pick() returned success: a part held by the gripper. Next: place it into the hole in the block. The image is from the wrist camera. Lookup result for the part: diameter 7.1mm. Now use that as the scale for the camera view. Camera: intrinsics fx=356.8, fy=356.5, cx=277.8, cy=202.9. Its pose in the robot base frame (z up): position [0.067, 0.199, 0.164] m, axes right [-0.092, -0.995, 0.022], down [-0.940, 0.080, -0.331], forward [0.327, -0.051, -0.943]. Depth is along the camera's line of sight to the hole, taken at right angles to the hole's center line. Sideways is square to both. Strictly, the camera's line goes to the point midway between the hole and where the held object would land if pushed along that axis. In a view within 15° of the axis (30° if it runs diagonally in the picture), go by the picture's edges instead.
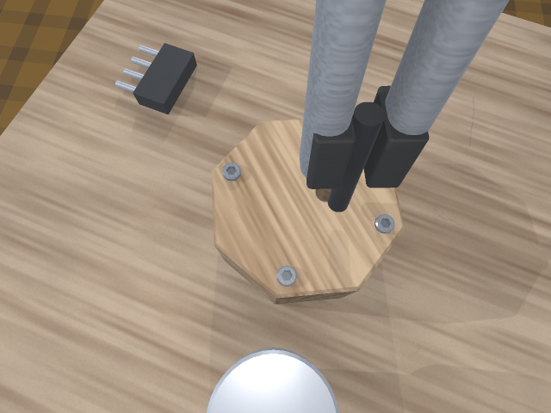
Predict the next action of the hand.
Tilt the part's upper end 3.9° right and 6.0° toward the camera, pivoting on its tip. Shift the part 5 mm left and 4 mm away from the camera. Then push it straight in.
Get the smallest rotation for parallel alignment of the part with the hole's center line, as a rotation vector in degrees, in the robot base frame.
[0, -7, 0]
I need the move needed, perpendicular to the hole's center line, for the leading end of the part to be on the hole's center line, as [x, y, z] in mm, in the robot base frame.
[6.6, 2.4, 0.0]
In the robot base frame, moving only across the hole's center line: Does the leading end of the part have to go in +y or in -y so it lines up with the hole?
+y
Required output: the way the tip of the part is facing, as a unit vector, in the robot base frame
[-0.12, 0.00, -0.99]
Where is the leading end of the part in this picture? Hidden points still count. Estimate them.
(337,202)
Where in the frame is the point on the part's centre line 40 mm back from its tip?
(363,130)
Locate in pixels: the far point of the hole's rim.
(330,183)
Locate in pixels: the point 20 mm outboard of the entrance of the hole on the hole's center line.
(335,168)
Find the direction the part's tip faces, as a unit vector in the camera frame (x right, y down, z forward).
[-0.01, 0.44, 0.90]
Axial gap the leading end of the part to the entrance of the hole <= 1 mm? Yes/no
no
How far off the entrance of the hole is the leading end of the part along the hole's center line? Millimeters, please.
6 mm
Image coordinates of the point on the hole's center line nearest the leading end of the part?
(328,185)
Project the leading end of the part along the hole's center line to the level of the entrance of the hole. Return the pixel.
(335,208)
